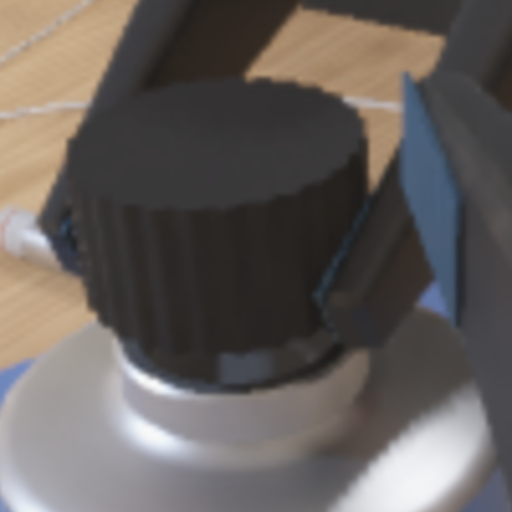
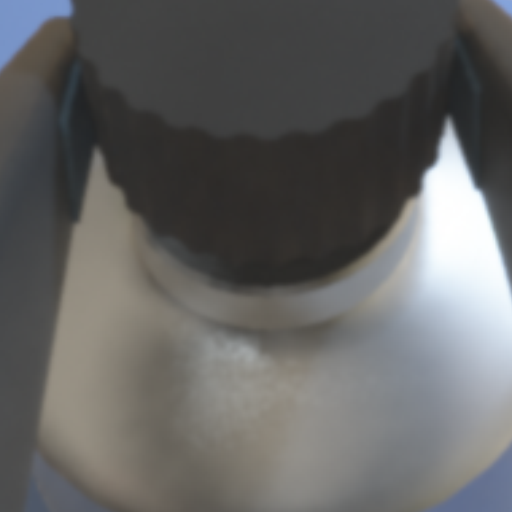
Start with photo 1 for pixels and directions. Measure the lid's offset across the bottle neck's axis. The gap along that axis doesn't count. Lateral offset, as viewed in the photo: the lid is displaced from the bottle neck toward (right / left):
Left
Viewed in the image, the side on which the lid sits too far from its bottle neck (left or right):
Left
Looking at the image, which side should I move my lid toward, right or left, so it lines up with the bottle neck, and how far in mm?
Right, 0.7 mm
